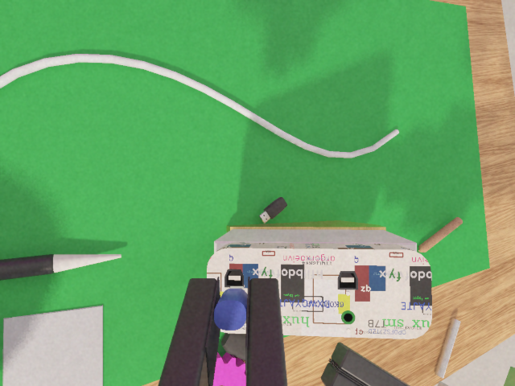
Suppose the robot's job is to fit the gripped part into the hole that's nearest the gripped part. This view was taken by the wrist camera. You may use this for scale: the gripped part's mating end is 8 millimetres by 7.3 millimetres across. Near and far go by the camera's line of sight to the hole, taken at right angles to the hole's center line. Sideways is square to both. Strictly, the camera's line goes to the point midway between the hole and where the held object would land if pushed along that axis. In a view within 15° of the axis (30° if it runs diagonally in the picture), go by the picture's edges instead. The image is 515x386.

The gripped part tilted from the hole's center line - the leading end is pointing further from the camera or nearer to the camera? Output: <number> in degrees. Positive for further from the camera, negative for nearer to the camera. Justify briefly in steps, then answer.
If it were straight, the gripped part would be seen about 19° from end-on
It's seen about 11° from end-on
Its tail end leans 19 - 11 = 8° nearer to the camera, so its leading end points further from the camera
=> 8
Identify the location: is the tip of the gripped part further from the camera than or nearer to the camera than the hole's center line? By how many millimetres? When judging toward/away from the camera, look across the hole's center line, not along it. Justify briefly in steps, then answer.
Leading end at [236, 295], hole at [234, 278]
Gap along the axis ≈ 28.5 mm
Pushed straight in, it lands at [245, 278]
Its miss has a component of 5.6 px nearer to the camera
Scale that way ≈ 1.9 px/mm
Offset = 5.6 / 1.9 = 2.9 mm
=> Nearer, 2.9 mm
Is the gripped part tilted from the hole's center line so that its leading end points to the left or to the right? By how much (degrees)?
Left, 1 degree
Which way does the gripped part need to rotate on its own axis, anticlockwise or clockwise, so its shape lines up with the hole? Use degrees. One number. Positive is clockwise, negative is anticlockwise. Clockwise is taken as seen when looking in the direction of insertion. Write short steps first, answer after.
Across its leading end, its midline runs from [227, 295] to [245, 295]
Matched to the hole, that would run from [227, 295] to [245, 295]
So it's rolled about 0°
=> 0
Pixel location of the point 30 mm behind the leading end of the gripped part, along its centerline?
[231, 311]
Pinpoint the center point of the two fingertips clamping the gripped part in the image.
[234, 299]
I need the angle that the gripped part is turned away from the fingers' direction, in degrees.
30 degrees
